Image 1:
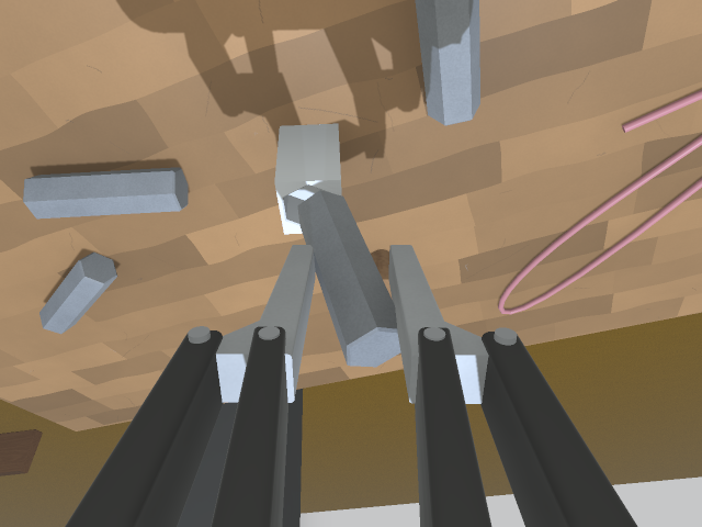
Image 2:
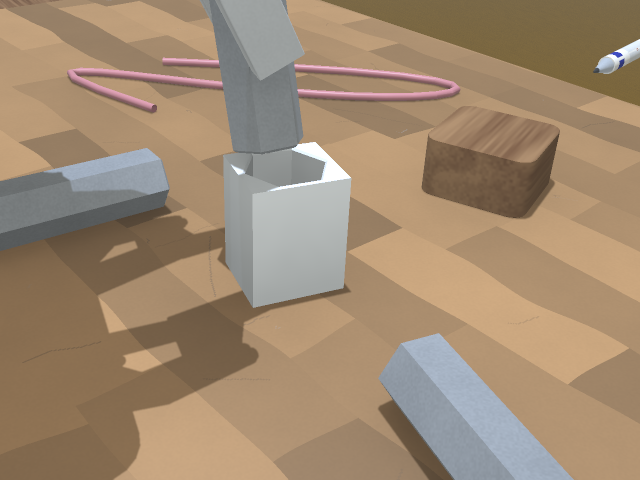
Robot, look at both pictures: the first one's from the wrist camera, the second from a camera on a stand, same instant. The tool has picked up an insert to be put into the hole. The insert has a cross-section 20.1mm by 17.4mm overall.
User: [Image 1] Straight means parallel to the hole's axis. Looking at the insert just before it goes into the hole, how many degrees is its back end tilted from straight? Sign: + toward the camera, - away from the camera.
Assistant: +5.0°

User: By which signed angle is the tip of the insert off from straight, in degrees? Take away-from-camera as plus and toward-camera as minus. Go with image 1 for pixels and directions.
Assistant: +5.0°

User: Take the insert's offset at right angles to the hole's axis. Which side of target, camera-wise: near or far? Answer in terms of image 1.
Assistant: Near.

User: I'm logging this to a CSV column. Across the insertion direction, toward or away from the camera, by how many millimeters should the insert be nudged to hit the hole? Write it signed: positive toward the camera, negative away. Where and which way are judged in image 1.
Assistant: -3.6

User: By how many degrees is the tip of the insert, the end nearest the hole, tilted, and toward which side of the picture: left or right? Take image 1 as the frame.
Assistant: 14.0° to the left

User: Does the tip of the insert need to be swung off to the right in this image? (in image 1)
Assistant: Yes.

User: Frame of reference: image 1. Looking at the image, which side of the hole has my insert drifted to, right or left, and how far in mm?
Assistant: Right, 3.9 mm

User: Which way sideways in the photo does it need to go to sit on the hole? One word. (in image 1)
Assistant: left
